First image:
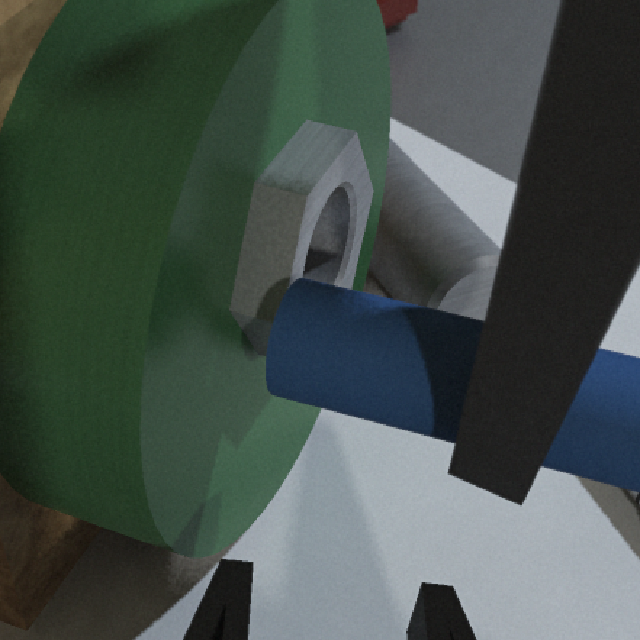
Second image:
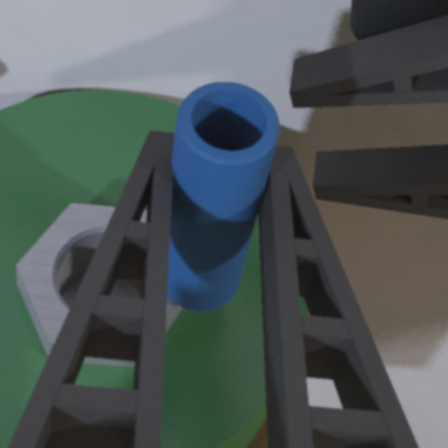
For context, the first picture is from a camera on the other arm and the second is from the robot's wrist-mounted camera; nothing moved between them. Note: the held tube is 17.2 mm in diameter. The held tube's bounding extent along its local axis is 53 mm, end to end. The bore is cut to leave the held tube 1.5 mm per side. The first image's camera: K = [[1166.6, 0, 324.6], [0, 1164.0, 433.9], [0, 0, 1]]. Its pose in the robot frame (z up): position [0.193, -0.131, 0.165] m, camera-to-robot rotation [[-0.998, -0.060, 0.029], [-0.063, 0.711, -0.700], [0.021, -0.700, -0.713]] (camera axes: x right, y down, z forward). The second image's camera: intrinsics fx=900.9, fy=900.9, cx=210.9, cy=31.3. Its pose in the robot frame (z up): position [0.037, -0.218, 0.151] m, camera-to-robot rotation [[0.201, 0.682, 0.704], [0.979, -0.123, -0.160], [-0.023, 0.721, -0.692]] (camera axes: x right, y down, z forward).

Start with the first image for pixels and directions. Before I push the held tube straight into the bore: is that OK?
No. Swing the held tube's tail end 2° down in the image, pivoting on its tip. Move the held tube 13.5 mm up in the image and 14.1 mm away from the camera. Then guide it straight in.
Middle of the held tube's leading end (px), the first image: (289, 337)
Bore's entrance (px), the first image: (330, 253)
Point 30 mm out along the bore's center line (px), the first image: (519, 304)
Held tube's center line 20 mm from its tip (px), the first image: (423, 370)
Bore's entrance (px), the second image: (105, 272)
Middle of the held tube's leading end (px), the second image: (199, 272)
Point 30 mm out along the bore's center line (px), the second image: (113, 192)
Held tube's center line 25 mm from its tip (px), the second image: (211, 209)
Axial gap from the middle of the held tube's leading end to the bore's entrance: 1.8 mm
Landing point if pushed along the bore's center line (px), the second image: (198, 276)
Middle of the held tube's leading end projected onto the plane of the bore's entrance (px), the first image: (277, 333)

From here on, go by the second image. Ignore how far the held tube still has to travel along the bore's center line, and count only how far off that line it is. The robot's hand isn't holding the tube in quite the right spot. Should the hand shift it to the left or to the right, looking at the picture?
It should shift it to the left.

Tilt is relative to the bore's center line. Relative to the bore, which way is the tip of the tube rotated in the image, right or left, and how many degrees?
Right, 2 degrees

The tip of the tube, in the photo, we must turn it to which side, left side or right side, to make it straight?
left
